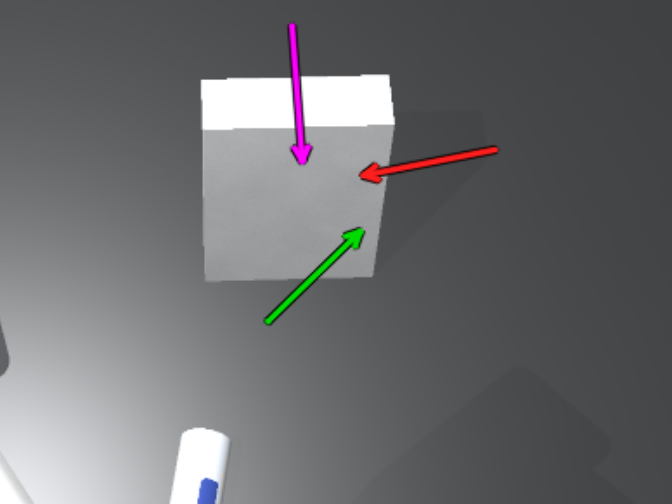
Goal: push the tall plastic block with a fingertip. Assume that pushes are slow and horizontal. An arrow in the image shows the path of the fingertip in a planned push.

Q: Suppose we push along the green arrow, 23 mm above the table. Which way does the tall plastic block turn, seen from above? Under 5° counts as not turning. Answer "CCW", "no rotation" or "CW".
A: CCW
